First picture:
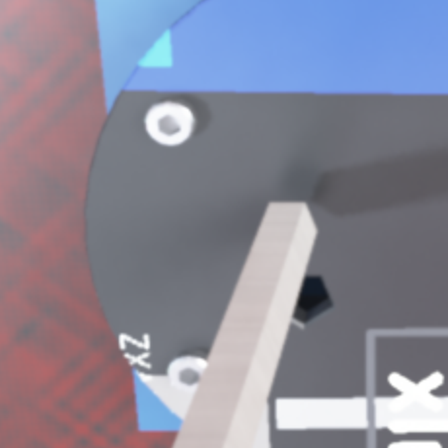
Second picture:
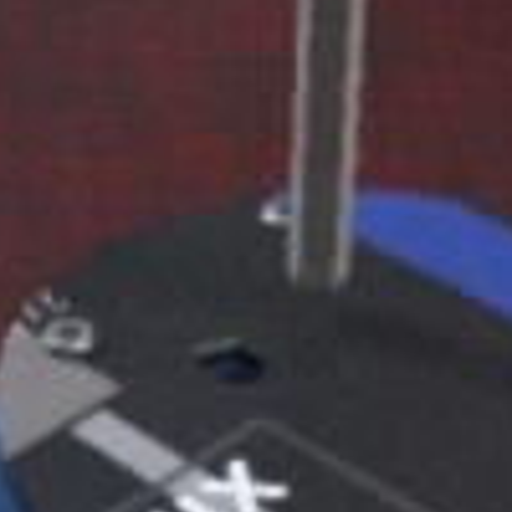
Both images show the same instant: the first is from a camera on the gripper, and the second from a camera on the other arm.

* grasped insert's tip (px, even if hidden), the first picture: (289,220)
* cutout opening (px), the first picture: (302,299)
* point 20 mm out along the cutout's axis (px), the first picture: (273,408)
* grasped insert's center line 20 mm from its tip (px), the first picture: (251,329)
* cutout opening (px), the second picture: (232,362)
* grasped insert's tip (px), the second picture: (317,278)
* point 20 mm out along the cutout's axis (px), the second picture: (242,218)
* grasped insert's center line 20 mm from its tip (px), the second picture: (324,136)
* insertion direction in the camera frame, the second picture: [-0.06, 0.83, 0.55]
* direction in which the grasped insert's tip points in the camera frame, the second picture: [-0.02, 0.83, 0.56]
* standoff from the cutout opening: 4 mm
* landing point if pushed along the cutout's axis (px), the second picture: (314,308)
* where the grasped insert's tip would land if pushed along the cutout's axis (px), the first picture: (295,202)
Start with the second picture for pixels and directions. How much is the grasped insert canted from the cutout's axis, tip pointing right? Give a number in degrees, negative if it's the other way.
2.2
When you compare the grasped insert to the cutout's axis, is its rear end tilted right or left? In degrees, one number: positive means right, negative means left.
-2.2
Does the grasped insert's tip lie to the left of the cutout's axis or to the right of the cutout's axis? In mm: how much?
right, 9 mm
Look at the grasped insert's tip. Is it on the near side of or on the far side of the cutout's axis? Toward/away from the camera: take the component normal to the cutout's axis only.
far side
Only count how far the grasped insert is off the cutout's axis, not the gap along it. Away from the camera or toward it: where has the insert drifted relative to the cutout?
Away from it
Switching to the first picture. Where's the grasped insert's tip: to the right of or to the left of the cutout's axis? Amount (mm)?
left, 5 mm
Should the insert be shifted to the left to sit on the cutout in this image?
No
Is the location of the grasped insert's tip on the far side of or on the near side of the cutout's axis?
near side
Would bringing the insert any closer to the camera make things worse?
Yes
